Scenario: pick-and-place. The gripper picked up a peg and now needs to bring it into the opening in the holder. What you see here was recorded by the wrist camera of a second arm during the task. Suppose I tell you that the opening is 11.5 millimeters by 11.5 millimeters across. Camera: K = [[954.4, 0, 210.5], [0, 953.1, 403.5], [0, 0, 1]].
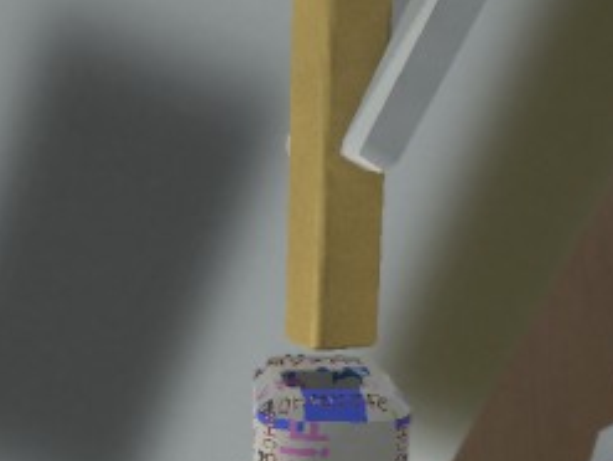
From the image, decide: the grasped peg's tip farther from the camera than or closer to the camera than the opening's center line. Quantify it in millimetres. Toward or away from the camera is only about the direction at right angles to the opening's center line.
2.2 mm farther
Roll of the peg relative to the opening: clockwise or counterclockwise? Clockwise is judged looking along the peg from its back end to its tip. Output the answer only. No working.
counterclockwise
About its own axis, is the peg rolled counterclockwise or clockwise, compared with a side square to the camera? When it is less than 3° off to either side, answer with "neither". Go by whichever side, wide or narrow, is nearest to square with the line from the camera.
counterclockwise
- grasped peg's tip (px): (330, 342)
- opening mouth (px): (323, 378)
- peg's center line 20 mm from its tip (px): (334, 201)
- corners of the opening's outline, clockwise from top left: (281, 369), (358, 369), (369, 388), (285, 387)
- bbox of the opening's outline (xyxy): [281, 369, 369, 388]
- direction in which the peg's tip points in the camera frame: [0.00, 0.97, 0.26]
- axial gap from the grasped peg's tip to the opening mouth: 4.8 mm
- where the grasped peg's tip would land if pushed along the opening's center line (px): (329, 375)
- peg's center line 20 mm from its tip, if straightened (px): (334, 201)
